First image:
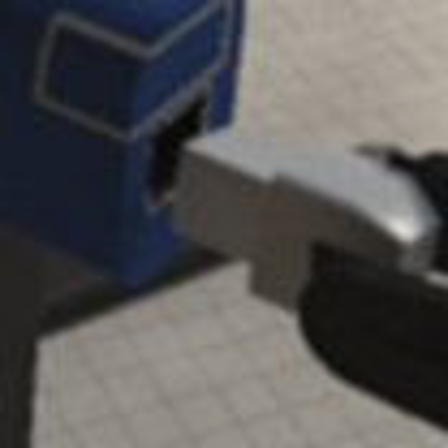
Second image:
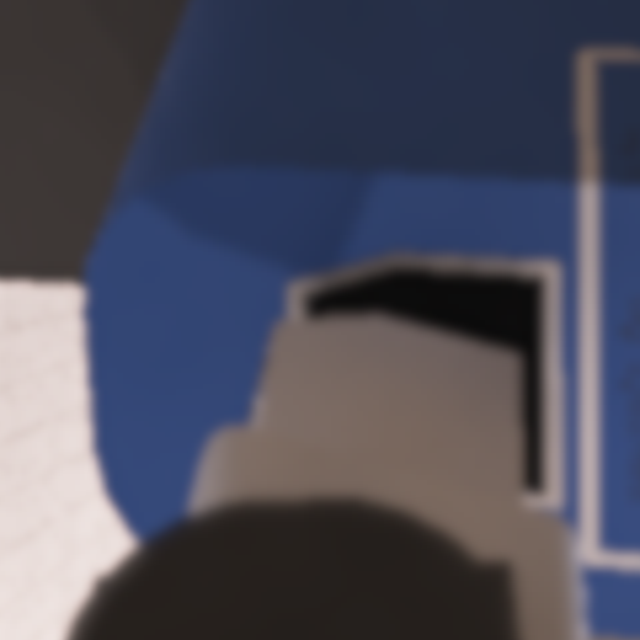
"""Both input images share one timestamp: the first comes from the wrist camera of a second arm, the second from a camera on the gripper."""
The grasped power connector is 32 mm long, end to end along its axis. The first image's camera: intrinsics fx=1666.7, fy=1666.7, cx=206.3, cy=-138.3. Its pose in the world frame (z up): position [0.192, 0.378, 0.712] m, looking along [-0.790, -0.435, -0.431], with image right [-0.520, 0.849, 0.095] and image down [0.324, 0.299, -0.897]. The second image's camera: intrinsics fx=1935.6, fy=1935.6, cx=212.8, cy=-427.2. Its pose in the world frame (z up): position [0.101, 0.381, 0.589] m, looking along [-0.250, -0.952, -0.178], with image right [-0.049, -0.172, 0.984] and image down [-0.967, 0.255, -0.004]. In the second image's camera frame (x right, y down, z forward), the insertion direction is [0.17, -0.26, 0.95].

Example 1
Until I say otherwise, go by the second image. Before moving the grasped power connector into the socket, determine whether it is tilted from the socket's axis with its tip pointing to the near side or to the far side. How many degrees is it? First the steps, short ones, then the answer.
If it were straight, the grasped power connector would be seen about 39° from end-on
It's seen about 37° from end-on
Its back end leans 39 - 37 = 2° to the near side, so its tip points to the far side
Final answer: 2° to the far side
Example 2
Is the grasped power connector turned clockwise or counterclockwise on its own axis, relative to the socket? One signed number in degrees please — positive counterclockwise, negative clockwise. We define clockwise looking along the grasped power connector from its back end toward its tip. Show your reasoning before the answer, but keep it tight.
Across its tip, its midline runs from [256, 392] to [486, 458]
Matched to the socket, that would run from [253, 419] to [490, 430]
So it's rolled about 15° clockwise
Final answer: -15
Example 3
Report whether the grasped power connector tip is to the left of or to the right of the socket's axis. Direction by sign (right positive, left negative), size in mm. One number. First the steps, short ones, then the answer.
Tip at [370, 425], socket at [424, 378]
Gap along the axis ≈ 3.9 mm
Pushed straight in, it lands at [377, 377]
Its miss has a component of 47.1 px left
Scale that way ≈ 18.45 px/mm
Offset = 47.1 / 18.45 = 2.6 mm
Final answer: -2.6
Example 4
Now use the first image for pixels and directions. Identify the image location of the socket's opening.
[175, 151]
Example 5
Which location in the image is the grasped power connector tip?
[199, 177]
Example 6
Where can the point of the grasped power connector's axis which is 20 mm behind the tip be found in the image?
[330, 234]
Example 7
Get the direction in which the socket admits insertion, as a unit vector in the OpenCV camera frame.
[-0.85, -0.30, 0.44]
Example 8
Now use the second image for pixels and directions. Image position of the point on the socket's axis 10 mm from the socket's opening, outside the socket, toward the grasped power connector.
[411, 508]
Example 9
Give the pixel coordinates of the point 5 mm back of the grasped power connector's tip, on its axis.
[365, 489]
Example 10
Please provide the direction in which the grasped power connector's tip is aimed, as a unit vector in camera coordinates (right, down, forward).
[0.13, -0.22, 0.97]
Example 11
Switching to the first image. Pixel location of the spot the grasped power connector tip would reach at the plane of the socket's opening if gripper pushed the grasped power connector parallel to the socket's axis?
[174, 166]
